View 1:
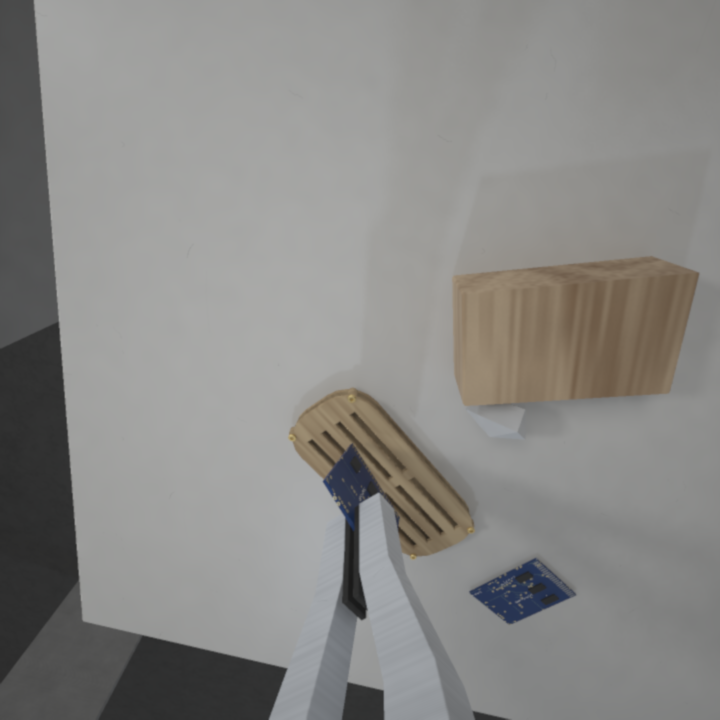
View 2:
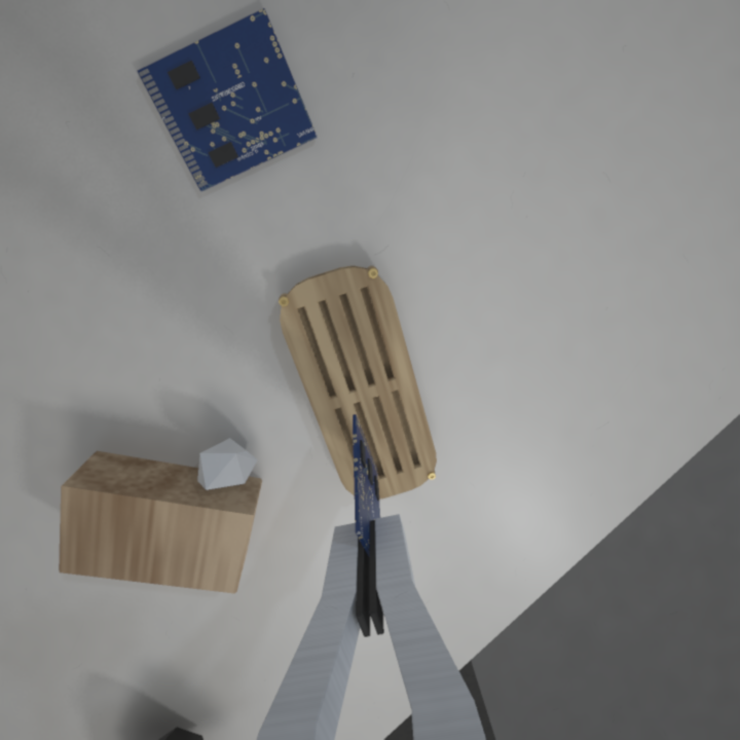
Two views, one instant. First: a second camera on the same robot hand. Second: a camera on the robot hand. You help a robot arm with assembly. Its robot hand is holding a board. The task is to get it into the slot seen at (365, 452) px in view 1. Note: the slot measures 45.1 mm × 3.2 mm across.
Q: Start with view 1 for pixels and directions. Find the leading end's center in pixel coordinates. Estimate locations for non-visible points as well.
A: (374, 480)
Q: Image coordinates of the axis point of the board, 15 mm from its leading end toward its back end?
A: (370, 492)
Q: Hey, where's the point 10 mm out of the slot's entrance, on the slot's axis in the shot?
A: (363, 465)
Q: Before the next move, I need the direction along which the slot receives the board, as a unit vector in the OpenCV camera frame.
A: [0.07, -0.44, 0.90]
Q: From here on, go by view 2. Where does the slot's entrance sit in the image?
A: (369, 441)
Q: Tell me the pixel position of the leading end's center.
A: (365, 443)
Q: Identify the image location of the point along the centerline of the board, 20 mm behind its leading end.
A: (367, 482)
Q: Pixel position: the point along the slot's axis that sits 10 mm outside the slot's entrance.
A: (371, 452)
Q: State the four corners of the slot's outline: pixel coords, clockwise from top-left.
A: (353, 404), (359, 402), (385, 476), (379, 478)
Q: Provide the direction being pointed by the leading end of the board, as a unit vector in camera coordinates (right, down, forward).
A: [-0.05, -0.69, 0.72]
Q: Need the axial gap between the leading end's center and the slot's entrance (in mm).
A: 14.2
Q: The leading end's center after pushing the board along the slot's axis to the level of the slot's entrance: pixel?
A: (363, 428)
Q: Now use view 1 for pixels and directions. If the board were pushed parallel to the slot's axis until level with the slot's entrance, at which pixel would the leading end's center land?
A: (375, 461)
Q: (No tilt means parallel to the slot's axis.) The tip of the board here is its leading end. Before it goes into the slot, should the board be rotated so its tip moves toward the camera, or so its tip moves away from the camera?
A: It should be rotated so its tip moves toward the camera.
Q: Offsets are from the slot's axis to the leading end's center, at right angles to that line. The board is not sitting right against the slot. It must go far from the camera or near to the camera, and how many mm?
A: Near to the camera, by 5.6 mm.
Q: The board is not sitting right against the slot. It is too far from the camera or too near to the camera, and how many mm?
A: Too far from the camera, by 5.6 mm.
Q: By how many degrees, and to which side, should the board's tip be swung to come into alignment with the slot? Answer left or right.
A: 7.6 degrees, left
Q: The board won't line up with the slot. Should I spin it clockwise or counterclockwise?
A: Spin it 2.4° counterclockwise.
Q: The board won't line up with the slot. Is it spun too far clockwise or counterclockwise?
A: It's spun 2.4° too far clockwise.
